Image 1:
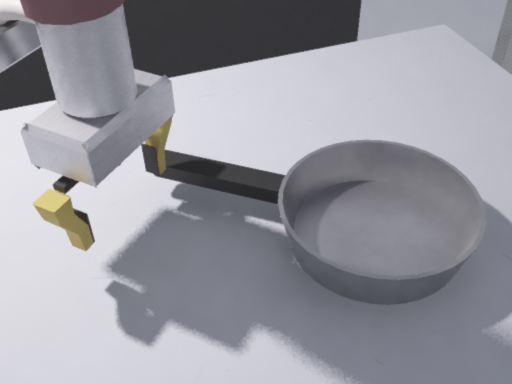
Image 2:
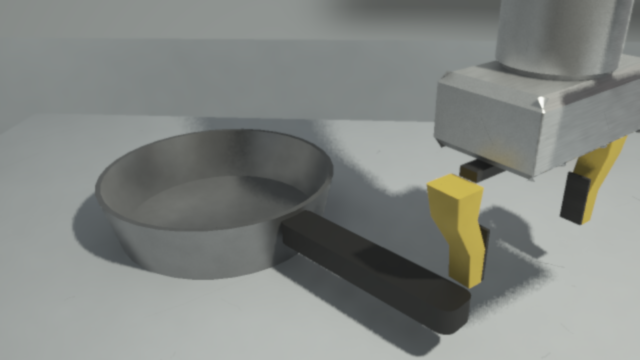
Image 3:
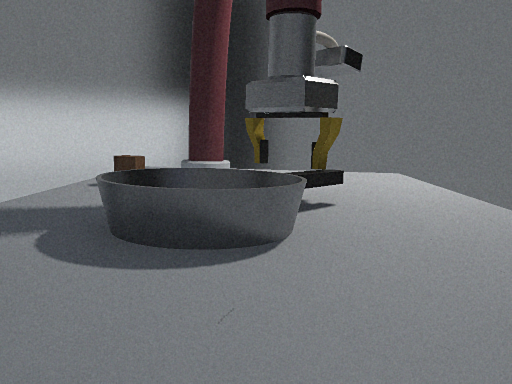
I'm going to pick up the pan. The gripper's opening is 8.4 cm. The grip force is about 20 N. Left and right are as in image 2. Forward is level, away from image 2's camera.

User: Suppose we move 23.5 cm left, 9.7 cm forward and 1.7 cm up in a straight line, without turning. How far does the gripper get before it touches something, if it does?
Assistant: All the way
